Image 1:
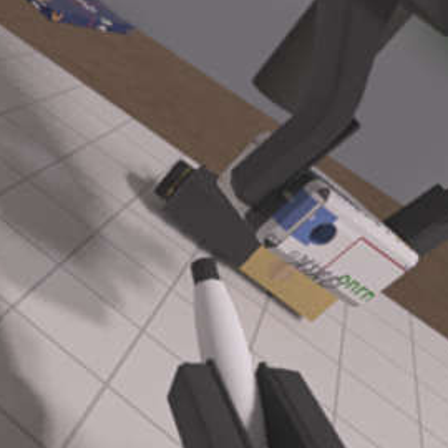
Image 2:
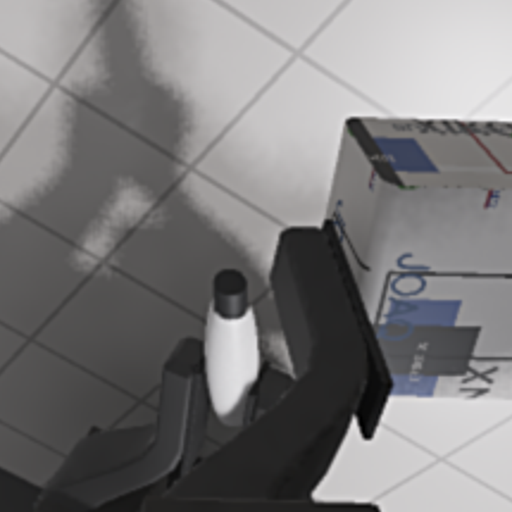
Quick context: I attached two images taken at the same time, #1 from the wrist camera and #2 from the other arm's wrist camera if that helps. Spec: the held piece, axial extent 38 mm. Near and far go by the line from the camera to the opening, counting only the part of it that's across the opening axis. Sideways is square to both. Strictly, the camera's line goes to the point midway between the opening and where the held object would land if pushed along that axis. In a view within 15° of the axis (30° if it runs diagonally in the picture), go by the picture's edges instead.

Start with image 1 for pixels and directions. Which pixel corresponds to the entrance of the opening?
[323, 234]
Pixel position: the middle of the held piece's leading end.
[202, 264]
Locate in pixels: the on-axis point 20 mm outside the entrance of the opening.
[381, 297]
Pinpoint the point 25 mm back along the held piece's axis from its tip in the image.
[230, 383]
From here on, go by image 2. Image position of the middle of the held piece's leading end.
[230, 282]
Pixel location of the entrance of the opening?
[375, 366]
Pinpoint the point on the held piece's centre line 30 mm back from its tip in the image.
[232, 388]
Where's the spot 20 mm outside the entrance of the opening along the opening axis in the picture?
[344, 482]
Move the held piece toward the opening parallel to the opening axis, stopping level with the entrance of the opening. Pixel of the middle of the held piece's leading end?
[230, 276]
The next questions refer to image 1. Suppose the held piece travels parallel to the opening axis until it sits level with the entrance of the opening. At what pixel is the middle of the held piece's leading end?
[201, 261]
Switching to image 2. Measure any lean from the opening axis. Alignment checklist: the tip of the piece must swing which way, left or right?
right
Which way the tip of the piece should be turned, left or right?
It should be turned to the right.
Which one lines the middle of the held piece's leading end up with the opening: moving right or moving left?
right
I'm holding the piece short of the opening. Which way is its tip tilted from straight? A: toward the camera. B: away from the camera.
A
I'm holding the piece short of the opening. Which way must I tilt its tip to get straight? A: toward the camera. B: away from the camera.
B
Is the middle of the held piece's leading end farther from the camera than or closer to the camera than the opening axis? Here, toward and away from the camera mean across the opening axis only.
farther
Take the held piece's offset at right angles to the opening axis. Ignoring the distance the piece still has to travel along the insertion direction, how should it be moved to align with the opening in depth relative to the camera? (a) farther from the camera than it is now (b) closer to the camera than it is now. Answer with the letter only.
b
